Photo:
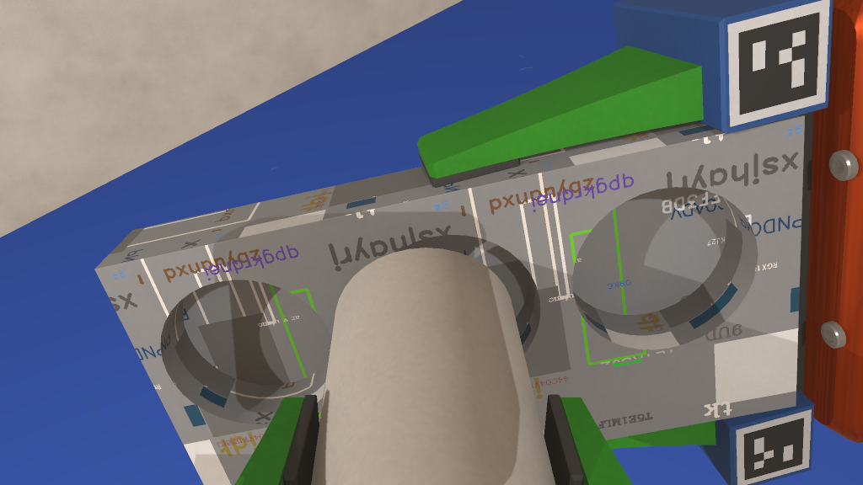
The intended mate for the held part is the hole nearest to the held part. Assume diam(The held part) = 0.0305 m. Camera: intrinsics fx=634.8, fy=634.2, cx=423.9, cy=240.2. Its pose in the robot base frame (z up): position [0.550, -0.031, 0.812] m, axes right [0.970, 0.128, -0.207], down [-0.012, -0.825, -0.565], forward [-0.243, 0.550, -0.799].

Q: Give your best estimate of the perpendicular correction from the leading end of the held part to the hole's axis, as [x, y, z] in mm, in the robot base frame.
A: [4.5, 0.7, -0.9]
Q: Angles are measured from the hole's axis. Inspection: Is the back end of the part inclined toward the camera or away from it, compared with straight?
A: The back end is inclined 7° away from the camera.
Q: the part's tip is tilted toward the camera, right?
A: yes
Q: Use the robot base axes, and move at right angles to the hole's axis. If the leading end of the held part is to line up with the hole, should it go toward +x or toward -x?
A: +x
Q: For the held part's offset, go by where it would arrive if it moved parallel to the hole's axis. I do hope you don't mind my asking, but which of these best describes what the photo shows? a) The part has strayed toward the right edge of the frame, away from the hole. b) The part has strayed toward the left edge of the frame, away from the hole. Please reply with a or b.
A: b
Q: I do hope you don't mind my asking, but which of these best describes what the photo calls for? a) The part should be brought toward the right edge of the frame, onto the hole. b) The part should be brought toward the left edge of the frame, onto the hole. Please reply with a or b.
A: a
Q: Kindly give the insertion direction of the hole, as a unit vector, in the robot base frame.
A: [-0.23, 0.85, -0.48]
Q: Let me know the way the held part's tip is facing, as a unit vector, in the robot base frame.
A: [-0.23, 0.90, -0.37]
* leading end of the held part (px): (424, 322)
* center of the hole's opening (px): (451, 315)
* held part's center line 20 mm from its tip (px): (428, 410)
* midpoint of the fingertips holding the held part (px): (432, 443)
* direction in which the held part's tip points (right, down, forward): [-0.03, -0.53, 0.85]
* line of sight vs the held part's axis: 39°
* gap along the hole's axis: 2 mm
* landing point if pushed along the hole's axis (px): (424, 316)
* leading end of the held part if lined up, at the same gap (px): (451, 322)
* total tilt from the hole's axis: 7°
